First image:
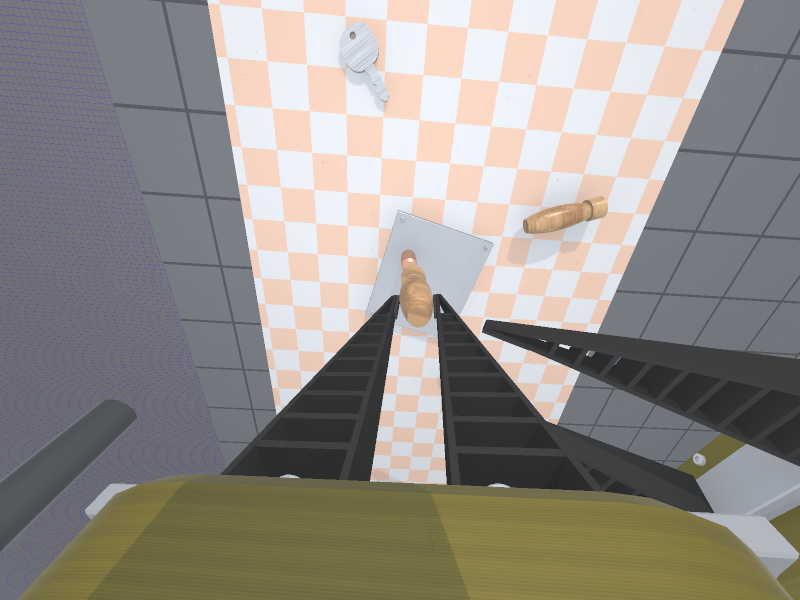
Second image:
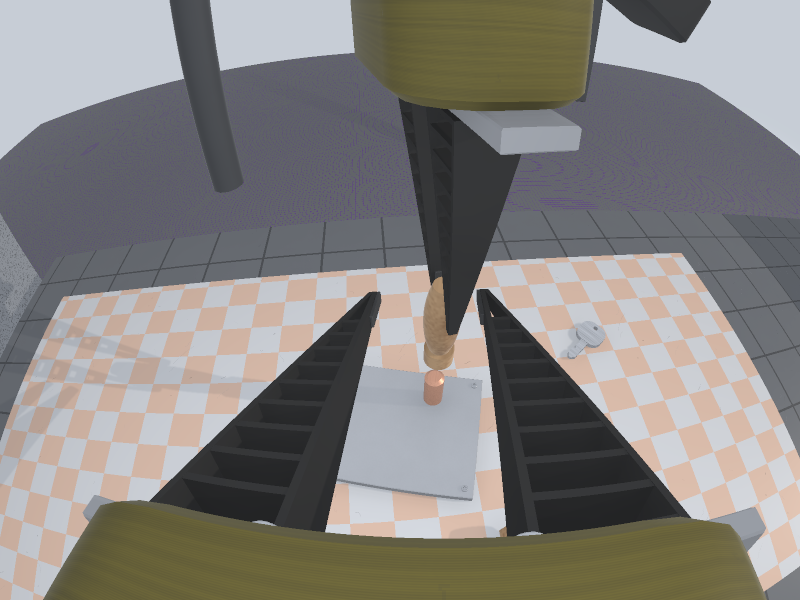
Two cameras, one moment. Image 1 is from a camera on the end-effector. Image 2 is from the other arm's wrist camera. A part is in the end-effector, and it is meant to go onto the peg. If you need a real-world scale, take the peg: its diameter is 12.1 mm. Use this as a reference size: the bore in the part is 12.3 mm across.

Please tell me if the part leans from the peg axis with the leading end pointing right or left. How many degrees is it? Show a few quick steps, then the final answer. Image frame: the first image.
Leading end at (413,276)
50 mm back along its center line: (417,311)
If it were straight, that would be at (417,311)
The difference has a component of 0.4 px right
At about 1.95 px/mm, that's 0.4 / 1.95 = 0.2 mm
Its tail end leans asin(0.2 / 50) = 0° that way
Answer: 0°
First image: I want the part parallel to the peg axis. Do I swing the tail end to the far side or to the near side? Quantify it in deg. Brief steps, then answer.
If it were straight, the part would be seen about 21° from end-on
It's seen about 21° from end-on
Its tail end leans 21 - 21 = 0°
Answer: 0°
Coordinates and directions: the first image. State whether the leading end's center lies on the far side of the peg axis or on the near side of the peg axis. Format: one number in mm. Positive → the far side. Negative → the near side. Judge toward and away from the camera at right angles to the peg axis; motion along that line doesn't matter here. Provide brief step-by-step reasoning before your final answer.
The first image: leading end at (413,276), peg at (409,266)
The second image: leading end at (438,358), peg at (434,376)
Let g be the gap along the axis, d the offset away from the first image's camera, and s the offset to the right in the first image
s ≈ 1.9 mm
In the first image it looks 6.7 mm out along the axis: 0.32 g + 0.95 d - 0.01 s = 6.7
In the second image it looks 10.2 mm out along the axis: 0.54 g - 0.33 d - 0.77 s = 10.2
Solving: g = 21.5 mm, d = -0.2 mm
Answer: -0.2
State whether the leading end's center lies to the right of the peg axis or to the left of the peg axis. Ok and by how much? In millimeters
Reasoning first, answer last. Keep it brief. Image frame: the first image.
Leading end at (413,276), peg at (409,266)
Gap along the axis ≈ 21.4 mm
Pushed straight on, it lands at (411,266)
Its miss has a component of 2.5 px right
Scale that way ≈ 1.35 px/mm
Offset = 2.5 / 1.35 = 1.9 mm
Answer: 1.9 mm right
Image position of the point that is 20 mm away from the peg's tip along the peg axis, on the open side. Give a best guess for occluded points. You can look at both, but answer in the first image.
(410,276)
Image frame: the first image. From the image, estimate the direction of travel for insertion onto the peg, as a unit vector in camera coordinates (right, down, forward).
[0.00, -0.43, 0.90]
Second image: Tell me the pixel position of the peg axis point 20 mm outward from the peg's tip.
(436,356)
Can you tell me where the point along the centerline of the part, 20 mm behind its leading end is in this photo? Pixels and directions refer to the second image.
(440,335)
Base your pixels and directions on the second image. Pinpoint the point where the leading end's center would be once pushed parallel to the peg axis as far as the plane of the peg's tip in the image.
(436,378)
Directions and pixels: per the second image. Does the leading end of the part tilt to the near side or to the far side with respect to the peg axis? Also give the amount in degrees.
0°
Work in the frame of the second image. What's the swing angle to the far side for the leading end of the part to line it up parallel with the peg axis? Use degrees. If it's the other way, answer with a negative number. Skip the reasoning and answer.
0
